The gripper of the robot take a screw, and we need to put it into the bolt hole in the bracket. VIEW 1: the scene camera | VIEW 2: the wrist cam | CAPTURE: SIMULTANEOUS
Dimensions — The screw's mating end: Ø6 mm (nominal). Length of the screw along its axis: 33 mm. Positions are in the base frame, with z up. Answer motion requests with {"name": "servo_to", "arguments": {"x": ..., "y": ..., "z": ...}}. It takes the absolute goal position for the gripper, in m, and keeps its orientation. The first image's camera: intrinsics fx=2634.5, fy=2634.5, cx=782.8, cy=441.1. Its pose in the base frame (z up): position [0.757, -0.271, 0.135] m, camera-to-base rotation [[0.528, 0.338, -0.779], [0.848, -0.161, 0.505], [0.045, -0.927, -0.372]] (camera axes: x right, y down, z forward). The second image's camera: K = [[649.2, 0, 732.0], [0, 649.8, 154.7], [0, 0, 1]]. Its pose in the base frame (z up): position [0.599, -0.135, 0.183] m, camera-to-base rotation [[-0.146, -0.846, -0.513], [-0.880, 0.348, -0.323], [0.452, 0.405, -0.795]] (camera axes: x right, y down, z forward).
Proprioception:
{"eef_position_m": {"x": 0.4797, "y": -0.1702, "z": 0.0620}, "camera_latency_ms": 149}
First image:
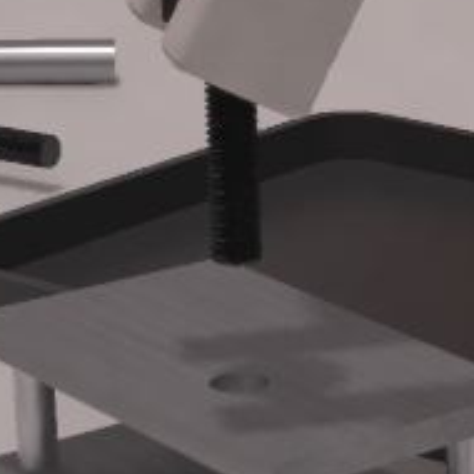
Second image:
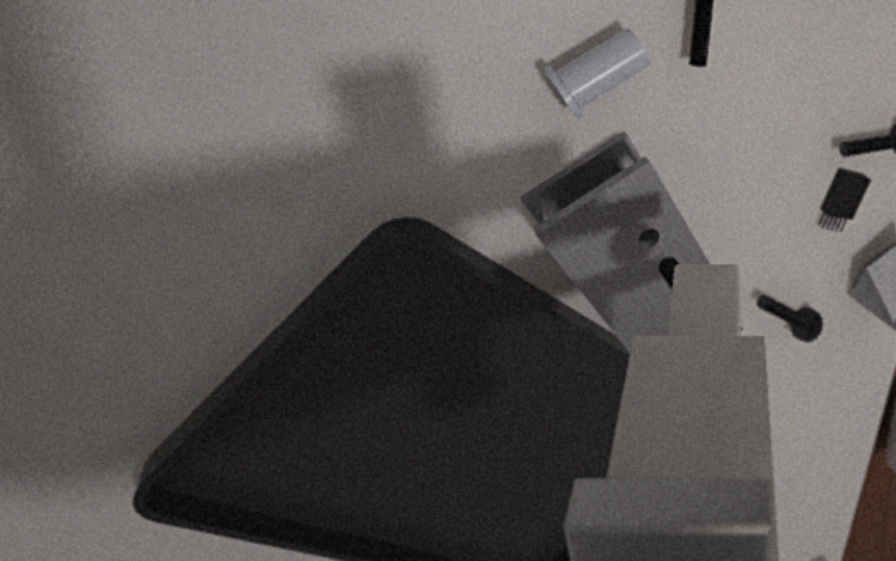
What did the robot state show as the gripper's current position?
{"x": 0.4797, "y": -0.1702, "z": 0.0620}
